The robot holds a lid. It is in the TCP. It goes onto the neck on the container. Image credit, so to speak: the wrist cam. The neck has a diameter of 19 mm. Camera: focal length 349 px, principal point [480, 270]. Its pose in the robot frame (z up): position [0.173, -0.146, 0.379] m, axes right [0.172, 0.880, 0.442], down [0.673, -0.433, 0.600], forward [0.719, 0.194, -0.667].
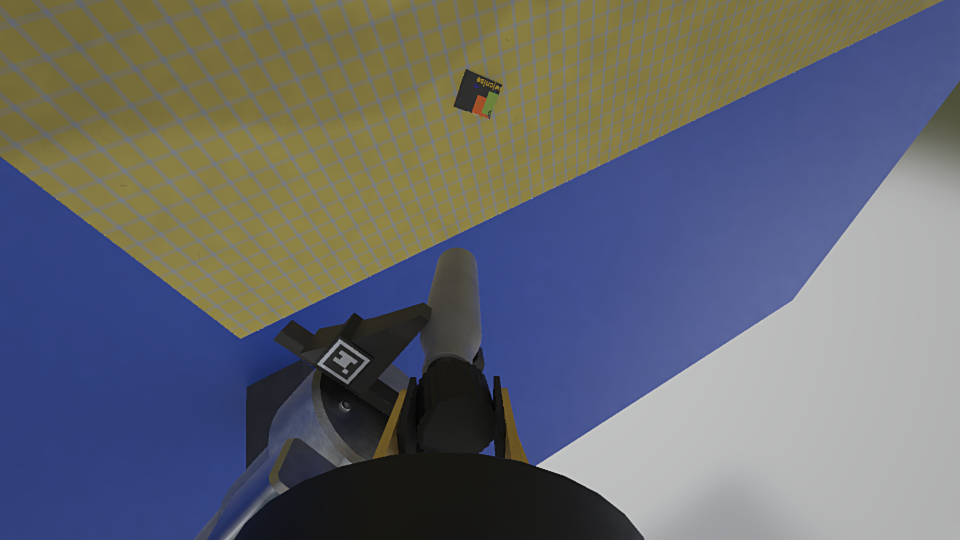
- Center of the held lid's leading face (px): [452, 390]
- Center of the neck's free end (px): [447, 374]
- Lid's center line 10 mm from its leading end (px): [455, 410]
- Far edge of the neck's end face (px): [445, 394]
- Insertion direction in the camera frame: [-0.03, -0.35, 0.94]
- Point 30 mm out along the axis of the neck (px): [441, 438]
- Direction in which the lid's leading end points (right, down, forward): [-0.18, -0.35, 0.92]
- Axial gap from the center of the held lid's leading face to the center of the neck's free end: 9 mm
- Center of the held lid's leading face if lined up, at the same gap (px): [445, 389]
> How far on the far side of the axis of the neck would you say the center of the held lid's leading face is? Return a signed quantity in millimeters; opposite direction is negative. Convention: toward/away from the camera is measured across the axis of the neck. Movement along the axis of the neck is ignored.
0
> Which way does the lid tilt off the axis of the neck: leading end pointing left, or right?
Left
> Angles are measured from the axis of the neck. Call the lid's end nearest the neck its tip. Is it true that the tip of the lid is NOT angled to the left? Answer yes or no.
no
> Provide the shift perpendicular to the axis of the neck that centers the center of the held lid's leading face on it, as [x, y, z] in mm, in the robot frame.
[-0.7, -1.8, -1.0]
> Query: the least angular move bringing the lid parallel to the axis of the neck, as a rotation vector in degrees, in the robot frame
[7, -3, 3]
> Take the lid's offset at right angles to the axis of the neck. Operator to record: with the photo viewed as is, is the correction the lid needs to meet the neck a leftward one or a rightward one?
Leftward
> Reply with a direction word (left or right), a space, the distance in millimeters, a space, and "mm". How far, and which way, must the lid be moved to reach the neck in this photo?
left 2 mm
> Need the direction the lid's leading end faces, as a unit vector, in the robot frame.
[0.40, 0.18, -0.90]
